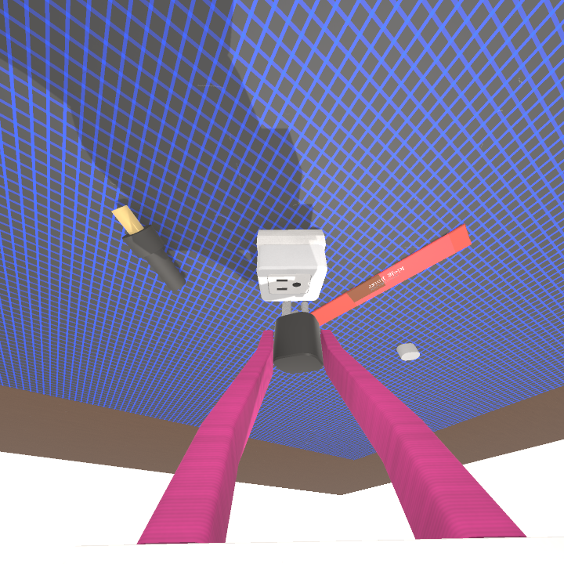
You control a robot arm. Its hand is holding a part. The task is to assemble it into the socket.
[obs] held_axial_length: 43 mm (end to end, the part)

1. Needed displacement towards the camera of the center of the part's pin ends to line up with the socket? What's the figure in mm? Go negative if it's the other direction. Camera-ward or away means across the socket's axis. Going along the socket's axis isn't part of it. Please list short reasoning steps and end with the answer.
Tip at [296, 304], socket at [288, 284]
Gap along the axis ≈ 15.9 mm
Pushed straight in, it lands at [295, 286]
Its miss has a component of 1.5 px away from the camera
Scale that way ≈ 0.67 px/mm
Offset = 1.5 / 0.67 = 2.2 mm
So: 2.2
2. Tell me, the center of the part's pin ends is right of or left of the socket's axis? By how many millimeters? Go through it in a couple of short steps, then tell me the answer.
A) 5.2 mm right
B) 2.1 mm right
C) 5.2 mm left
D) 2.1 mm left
Tip at [296, 304], socket at [288, 284]
Gap along the axis ≈ 15.9 mm
Pushed straight in, it lands at [295, 286]
Its miss has a component of 6.9 px right
Scale that way ≈ 1.32 px/mm
Offset = 6.9 / 1.32 = 5.2 mm
So: A
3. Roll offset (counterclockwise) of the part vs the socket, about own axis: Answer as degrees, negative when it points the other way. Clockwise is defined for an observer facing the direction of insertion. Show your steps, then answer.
Across its tip, its midline runs from [286, 307] to [307, 302]
Matched to the socket, that would run from [285, 304] to [308, 305]
So it's rolled about 26° counterclockwise
So: 26
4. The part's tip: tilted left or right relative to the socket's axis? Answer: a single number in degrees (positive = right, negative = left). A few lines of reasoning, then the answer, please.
Tip at [296, 304]
30 mm back along its center line: [297, 343]
If it were straight, that would be at [299, 347]
The difference has a component of 1.7 px left
At about 1.58 px/mm, that's 1.7 / 1.58 = 1.1 mm
Its rear end leans asin(1.1 / 30) = 2° that way, so its tip points right
So: 2
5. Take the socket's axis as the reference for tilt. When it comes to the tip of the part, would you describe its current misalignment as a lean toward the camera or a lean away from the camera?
Away
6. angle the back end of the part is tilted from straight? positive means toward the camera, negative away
+12°
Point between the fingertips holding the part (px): [296, 342]
